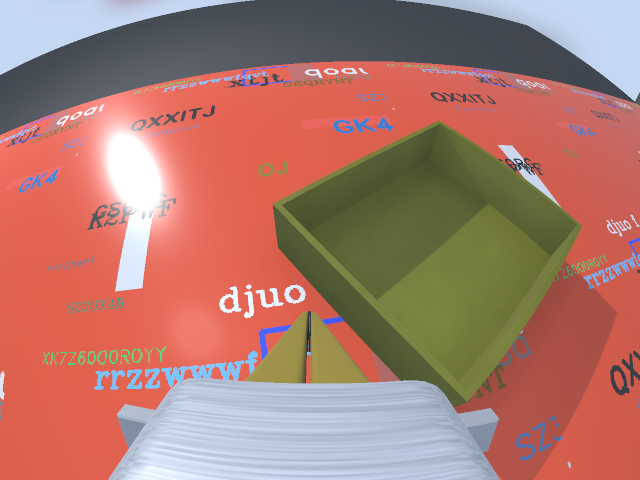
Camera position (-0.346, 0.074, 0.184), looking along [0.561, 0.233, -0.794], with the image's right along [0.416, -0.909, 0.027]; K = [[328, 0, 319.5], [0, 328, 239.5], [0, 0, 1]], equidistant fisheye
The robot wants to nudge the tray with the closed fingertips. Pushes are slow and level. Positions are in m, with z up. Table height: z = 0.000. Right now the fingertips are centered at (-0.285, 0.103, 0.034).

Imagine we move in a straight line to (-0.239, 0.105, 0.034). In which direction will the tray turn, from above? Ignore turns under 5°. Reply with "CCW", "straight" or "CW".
CW

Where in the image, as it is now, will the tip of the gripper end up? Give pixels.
(341, 245)

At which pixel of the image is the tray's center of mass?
(441, 243)

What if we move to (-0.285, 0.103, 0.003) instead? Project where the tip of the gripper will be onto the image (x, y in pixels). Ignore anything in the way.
(309, 337)

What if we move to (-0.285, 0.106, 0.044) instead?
(303, 304)

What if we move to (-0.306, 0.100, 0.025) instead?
(295, 359)
